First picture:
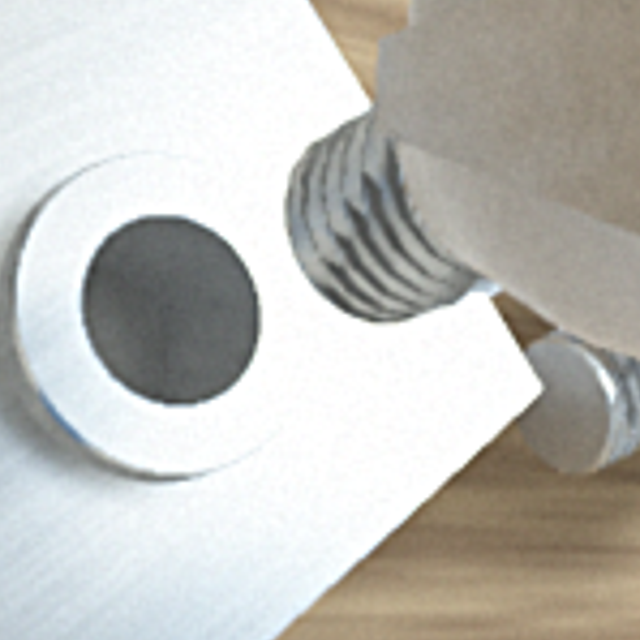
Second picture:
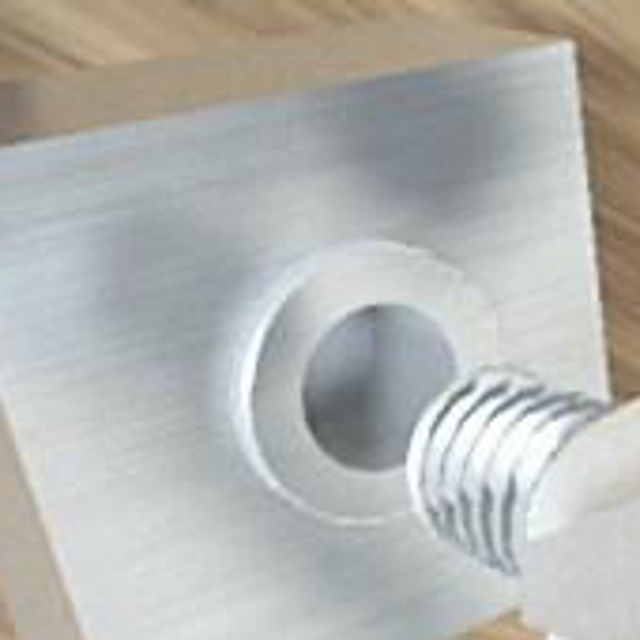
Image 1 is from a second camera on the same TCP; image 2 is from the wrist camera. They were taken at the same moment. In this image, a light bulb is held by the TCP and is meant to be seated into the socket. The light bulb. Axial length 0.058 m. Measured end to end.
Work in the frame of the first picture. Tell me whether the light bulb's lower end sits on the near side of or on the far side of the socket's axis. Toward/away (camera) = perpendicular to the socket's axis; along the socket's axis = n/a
far side

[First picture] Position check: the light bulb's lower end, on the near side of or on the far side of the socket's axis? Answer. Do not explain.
far side

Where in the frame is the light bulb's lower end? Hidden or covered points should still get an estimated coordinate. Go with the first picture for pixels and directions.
(370, 226)

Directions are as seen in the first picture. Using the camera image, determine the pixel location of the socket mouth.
(176, 308)

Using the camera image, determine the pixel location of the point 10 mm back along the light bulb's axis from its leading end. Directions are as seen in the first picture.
(443, 191)

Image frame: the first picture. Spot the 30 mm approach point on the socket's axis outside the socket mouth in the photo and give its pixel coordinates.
(379, 207)

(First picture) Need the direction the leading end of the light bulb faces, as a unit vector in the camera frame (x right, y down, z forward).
[-0.67, 0.32, 0.67]

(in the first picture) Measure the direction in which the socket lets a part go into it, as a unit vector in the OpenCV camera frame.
[-0.70, 0.33, 0.63]

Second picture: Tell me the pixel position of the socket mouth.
(383, 389)

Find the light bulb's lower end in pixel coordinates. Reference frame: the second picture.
(483, 456)

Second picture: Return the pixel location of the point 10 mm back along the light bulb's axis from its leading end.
(556, 489)

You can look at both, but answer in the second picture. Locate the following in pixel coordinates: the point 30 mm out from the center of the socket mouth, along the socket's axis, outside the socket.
(562, 478)

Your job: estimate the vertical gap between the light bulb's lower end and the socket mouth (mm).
24 mm

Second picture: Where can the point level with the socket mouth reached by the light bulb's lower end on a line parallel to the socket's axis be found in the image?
(348, 386)

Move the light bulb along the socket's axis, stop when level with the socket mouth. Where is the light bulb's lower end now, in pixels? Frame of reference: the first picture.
(214, 302)
